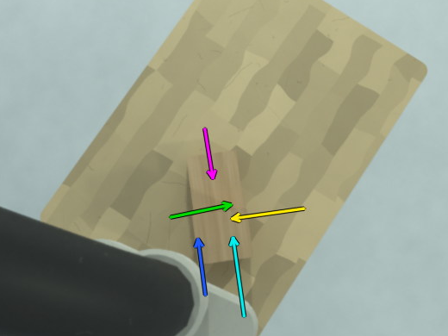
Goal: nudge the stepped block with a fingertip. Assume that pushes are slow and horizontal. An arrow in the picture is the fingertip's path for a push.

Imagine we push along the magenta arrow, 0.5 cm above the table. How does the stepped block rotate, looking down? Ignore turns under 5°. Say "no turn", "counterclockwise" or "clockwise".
no turn
